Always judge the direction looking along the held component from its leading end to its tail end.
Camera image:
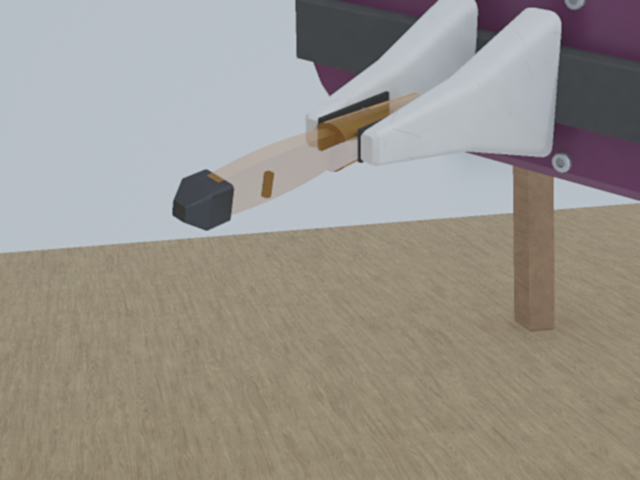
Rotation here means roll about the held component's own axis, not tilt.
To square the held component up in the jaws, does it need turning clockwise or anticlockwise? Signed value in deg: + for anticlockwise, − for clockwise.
11.3
